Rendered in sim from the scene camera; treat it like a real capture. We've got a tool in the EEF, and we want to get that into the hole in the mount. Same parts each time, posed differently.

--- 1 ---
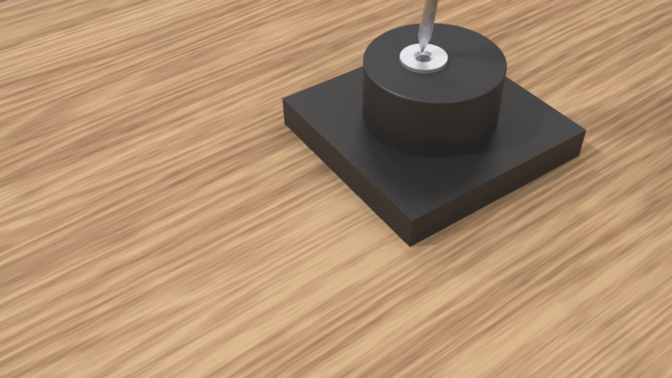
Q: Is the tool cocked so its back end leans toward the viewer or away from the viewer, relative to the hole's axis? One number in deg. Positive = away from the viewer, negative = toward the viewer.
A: -5
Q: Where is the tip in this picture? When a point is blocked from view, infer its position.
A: (421, 52)

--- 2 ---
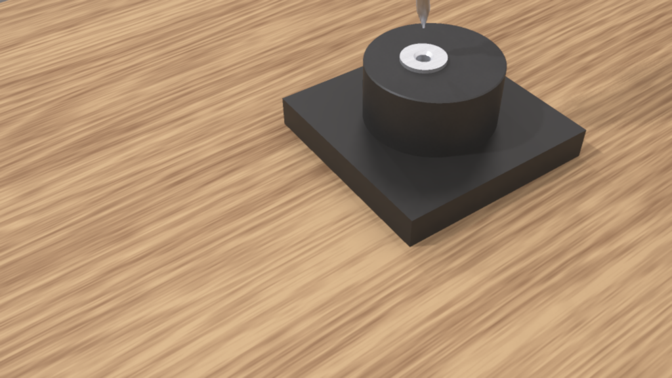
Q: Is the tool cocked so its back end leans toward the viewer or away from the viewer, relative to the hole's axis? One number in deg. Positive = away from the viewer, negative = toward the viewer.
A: -2
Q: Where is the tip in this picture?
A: (423, 27)
